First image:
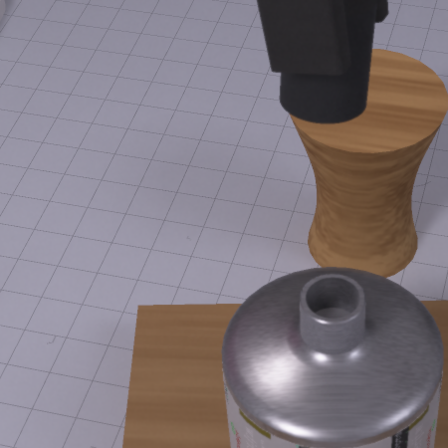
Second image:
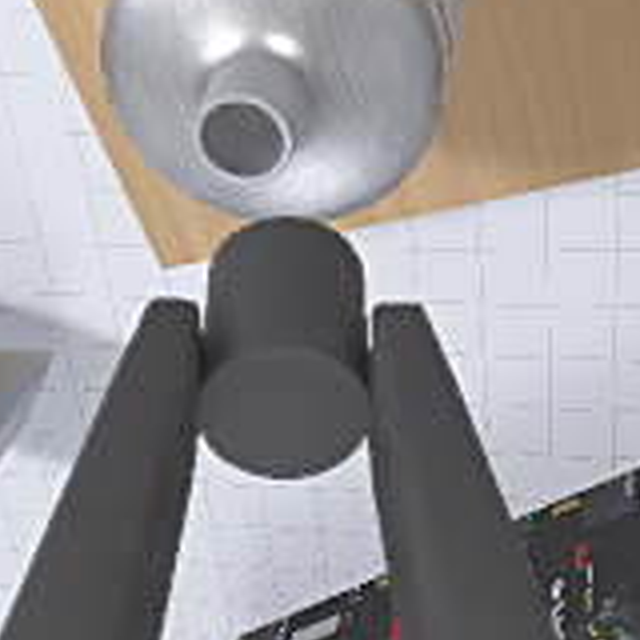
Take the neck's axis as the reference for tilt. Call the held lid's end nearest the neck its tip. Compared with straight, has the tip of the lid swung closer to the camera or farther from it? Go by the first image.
closer
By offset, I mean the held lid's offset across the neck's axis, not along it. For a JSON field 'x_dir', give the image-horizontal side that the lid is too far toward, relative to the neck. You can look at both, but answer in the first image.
left
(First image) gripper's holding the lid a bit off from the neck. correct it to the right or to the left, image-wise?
to the right
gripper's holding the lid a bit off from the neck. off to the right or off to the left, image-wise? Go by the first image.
to the left
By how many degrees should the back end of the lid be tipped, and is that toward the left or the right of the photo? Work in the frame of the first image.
4°, toward the left.
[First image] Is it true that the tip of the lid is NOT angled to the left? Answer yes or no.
no
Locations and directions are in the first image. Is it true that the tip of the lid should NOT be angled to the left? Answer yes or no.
yes
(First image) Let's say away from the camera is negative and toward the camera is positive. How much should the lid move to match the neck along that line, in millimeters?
+17.5 mm
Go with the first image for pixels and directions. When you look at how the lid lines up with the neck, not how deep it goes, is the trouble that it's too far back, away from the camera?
Yes
